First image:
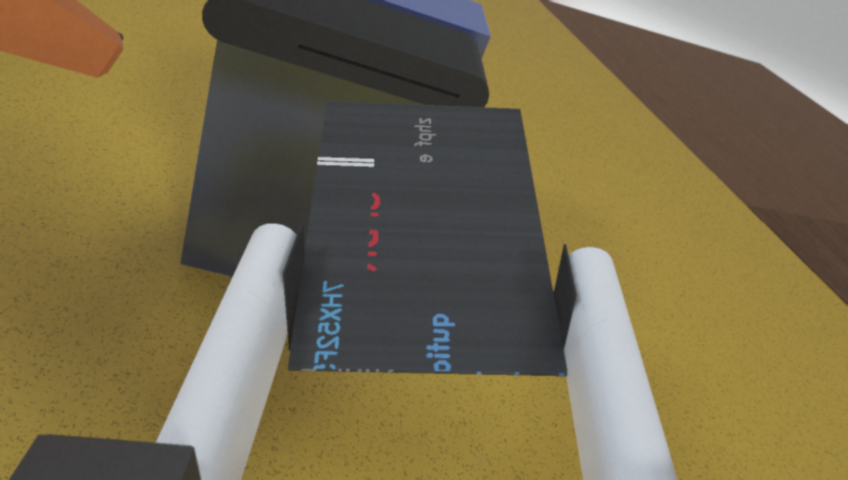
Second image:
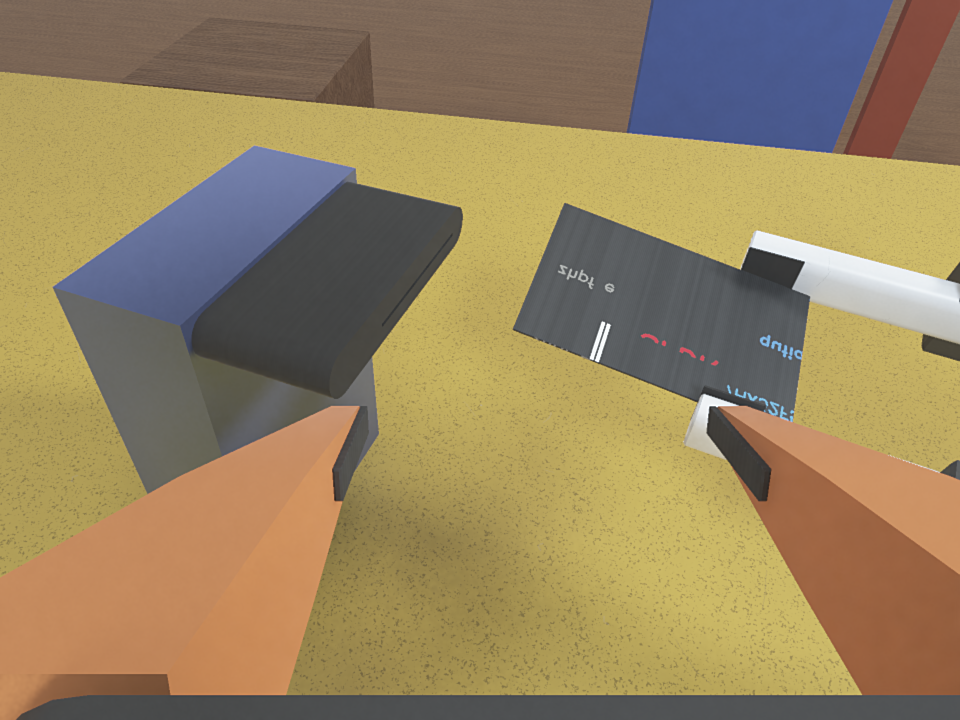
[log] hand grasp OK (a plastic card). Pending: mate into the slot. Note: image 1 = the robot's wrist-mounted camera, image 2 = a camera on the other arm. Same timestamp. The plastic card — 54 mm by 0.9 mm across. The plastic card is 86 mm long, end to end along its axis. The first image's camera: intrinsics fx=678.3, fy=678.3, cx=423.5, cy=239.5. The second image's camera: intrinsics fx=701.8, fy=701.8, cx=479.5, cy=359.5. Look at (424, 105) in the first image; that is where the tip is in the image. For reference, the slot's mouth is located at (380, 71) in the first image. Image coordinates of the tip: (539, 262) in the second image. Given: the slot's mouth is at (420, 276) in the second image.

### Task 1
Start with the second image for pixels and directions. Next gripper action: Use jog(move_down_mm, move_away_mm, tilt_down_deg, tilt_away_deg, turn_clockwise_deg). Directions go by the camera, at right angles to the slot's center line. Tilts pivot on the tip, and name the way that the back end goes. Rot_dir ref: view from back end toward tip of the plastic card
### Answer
jog(13.3, -4.7, -7, -10, 15)
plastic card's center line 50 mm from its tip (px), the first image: (426, 236)
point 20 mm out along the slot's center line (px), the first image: (378, 96)
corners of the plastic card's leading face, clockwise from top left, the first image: (331, 100), (515, 108), (514, 110), (331, 103)
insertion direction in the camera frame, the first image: [-0.01, -0.57, 0.82]
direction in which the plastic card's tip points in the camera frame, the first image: [-0.01, -0.73, 0.68]
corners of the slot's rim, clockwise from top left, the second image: (451, 234), (451, 237), (383, 325), (383, 321)
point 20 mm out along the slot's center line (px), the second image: (478, 291)
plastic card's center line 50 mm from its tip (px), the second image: (690, 320)
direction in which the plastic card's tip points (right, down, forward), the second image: [-0.93, -0.37, 0.05]
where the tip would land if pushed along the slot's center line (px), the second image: (434, 236)
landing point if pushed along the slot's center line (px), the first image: (422, 60)
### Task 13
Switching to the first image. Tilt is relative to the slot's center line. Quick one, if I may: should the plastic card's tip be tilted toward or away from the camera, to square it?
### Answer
Away
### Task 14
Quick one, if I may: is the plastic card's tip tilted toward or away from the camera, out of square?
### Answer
Toward
